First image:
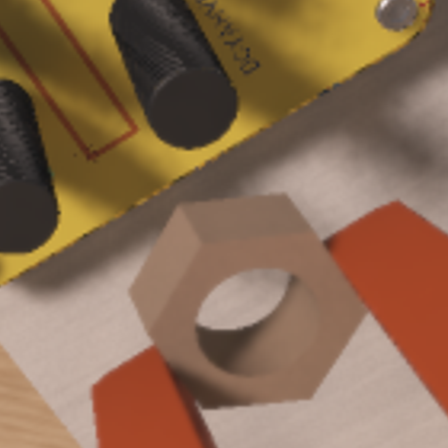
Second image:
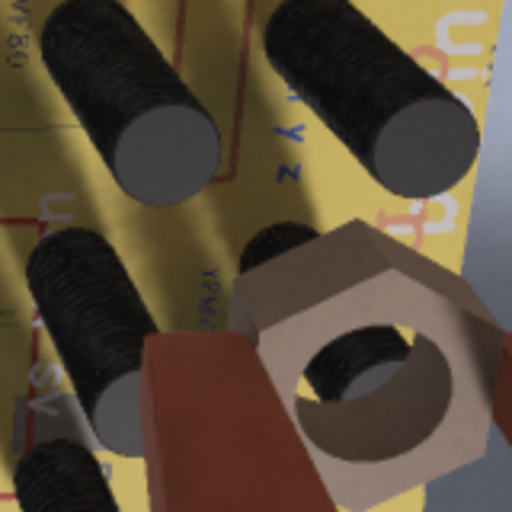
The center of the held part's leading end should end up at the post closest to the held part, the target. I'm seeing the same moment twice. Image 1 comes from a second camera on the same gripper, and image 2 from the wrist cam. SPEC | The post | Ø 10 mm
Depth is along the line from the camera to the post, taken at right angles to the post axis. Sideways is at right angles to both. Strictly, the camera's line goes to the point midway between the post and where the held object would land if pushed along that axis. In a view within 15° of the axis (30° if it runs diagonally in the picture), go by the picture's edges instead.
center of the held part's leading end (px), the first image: (231, 278)
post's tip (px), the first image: (193, 110)
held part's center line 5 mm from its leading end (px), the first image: (246, 304)
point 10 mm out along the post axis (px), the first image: (210, 147)
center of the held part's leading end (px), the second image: (339, 336)
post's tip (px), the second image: (167, 155)
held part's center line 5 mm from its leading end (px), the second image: (359, 370)
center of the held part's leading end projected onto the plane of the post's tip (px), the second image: (205, 154)
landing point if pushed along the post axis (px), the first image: (165, 126)
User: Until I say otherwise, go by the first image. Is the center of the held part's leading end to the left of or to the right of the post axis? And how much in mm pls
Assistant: 3 mm left
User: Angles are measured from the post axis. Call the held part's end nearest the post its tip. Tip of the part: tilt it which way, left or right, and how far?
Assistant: 4° to the right
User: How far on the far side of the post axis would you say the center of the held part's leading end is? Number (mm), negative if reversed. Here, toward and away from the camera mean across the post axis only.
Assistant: 0
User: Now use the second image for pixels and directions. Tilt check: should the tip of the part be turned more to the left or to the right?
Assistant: left
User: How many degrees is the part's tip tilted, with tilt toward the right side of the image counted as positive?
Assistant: 4°
